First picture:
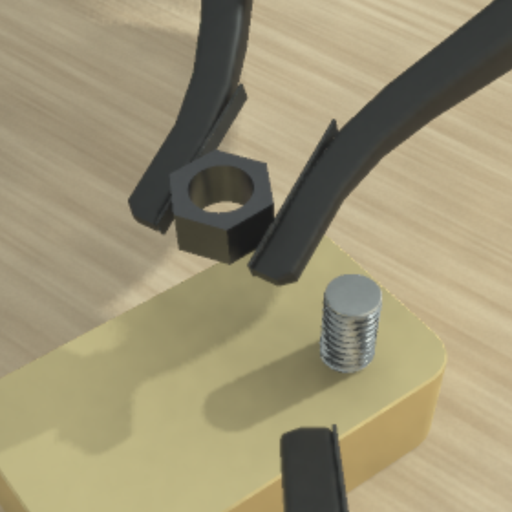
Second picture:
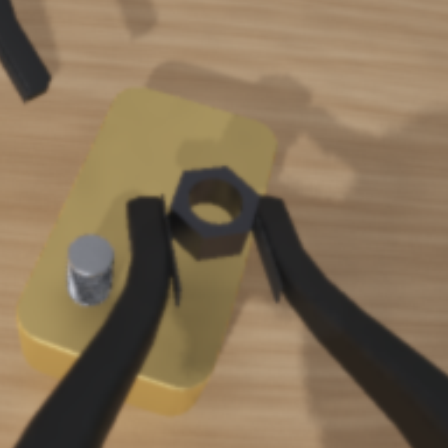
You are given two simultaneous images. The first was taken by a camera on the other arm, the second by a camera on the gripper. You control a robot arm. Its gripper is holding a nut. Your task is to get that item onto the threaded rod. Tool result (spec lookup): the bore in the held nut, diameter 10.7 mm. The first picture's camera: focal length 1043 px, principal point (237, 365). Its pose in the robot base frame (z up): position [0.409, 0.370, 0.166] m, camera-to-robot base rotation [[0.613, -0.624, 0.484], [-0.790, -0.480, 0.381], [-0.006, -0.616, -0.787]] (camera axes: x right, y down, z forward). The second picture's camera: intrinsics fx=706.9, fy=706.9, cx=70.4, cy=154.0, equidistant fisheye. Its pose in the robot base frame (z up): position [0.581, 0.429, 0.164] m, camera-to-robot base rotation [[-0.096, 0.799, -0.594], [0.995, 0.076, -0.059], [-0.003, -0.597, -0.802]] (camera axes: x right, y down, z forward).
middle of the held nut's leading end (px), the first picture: (224, 225)
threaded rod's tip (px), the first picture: (353, 293)
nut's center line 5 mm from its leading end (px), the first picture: (222, 203)
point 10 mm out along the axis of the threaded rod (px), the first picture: (358, 251)
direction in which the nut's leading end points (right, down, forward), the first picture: [0.05, 0.59, 0.81]
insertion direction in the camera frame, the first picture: [0.01, 0.62, 0.79]
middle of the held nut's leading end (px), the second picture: (208, 225)
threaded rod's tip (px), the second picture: (90, 253)
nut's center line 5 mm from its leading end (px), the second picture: (212, 211)
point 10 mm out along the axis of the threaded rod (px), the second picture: (91, 229)
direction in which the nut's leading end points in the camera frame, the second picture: [-0.02, 0.64, 0.77]
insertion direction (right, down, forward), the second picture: [0.00, 0.60, 0.80]
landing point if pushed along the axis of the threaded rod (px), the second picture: (203, 240)
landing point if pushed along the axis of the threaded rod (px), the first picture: (224, 250)
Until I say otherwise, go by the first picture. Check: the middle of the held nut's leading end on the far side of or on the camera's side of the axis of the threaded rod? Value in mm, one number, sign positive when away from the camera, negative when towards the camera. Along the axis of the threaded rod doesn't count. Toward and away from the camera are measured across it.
9
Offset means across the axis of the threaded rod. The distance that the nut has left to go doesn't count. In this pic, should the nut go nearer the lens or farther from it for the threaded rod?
Nearer
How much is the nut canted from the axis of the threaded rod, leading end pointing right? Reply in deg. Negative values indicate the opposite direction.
3
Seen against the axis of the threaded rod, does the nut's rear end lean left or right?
left
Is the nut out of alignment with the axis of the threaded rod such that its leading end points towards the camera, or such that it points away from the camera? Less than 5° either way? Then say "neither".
neither
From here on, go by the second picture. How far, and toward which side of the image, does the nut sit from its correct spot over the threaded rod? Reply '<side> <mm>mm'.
right 22mm
